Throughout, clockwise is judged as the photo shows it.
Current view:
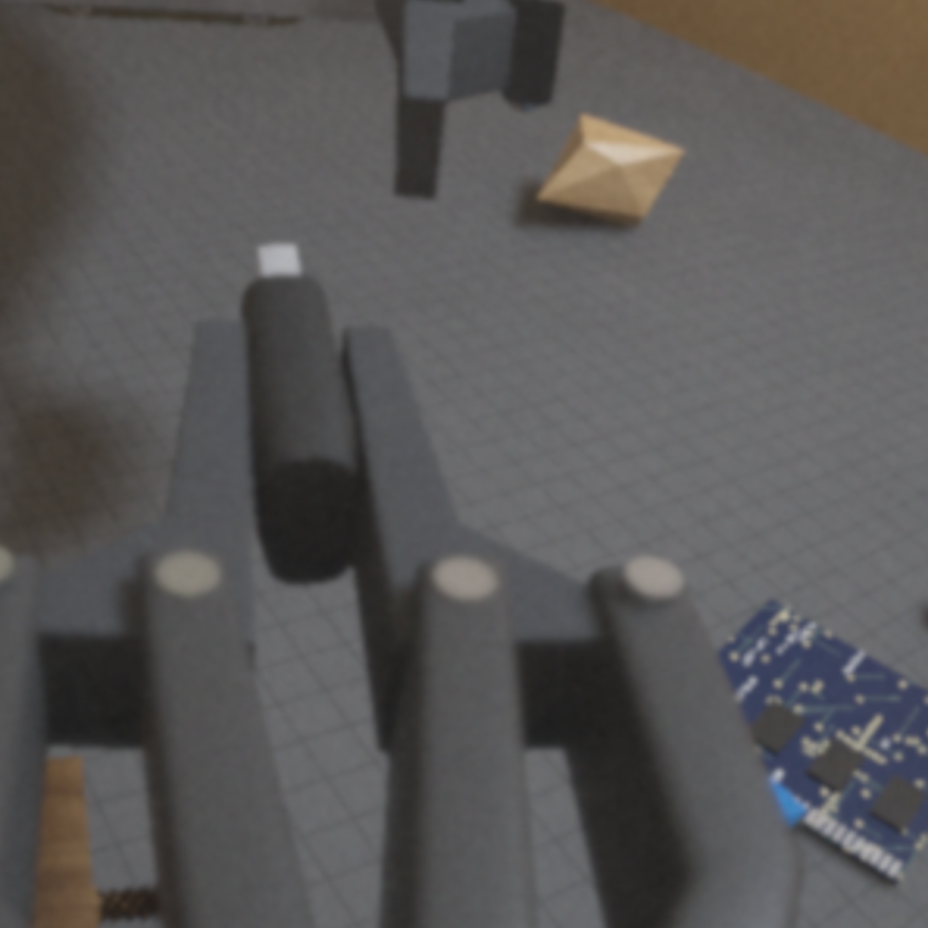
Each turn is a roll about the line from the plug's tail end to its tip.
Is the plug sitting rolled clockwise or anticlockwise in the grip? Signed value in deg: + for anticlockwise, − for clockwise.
4
